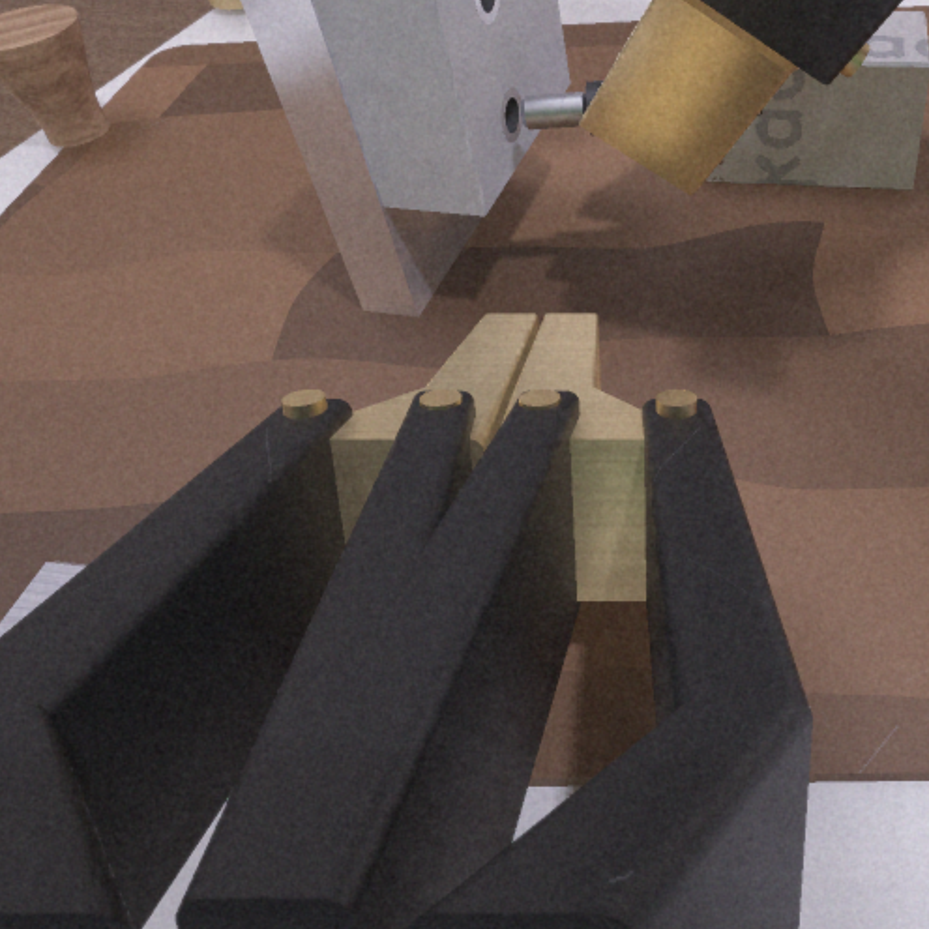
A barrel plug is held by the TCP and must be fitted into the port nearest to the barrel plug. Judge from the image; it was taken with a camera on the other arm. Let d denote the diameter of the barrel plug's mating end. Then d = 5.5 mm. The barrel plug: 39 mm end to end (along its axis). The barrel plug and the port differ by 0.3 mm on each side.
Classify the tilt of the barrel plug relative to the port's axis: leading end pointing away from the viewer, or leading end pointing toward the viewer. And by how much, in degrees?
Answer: toward, 11.8 degrees
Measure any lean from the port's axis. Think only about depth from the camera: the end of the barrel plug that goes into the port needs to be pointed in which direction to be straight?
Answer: Away from the camera
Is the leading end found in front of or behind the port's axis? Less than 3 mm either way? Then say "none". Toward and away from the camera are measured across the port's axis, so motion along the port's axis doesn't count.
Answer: in front
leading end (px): (522, 113)
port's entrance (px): (511, 115)
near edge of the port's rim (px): (504, 114)
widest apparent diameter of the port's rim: 36 px
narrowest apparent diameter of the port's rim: 14 px
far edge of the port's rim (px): (518, 115)
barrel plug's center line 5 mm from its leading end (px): (553, 111)
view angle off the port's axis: 67.1 degrees
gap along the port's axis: 4.2 mm
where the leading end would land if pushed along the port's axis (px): (499, 111)
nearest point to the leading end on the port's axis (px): (535, 116)
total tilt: 14.0 degrees
